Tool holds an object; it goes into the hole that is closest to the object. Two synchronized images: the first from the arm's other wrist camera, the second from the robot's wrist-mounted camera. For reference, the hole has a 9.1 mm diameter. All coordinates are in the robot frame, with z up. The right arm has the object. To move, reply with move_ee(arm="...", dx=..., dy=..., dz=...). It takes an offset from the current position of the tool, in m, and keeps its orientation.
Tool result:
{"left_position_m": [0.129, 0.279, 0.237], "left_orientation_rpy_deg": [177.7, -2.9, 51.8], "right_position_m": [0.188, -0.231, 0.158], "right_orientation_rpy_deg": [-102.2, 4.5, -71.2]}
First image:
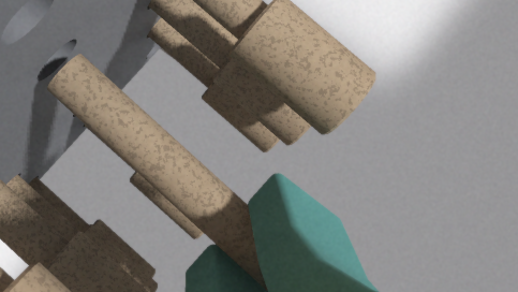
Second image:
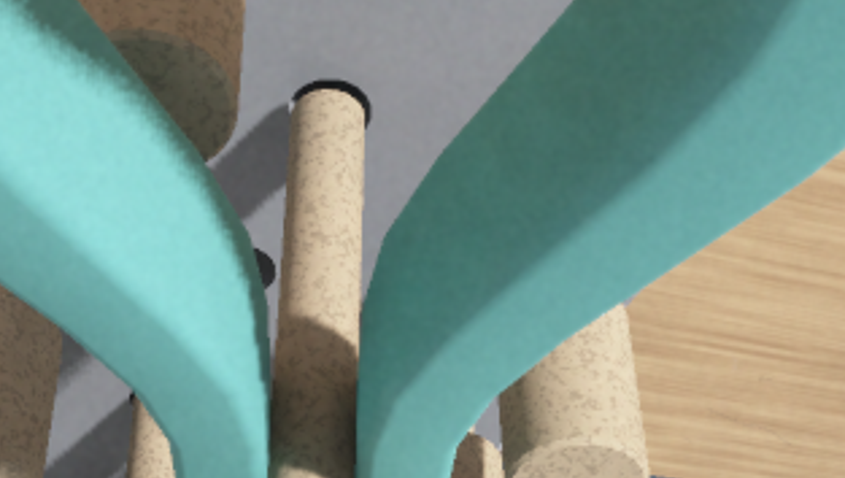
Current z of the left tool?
0.237
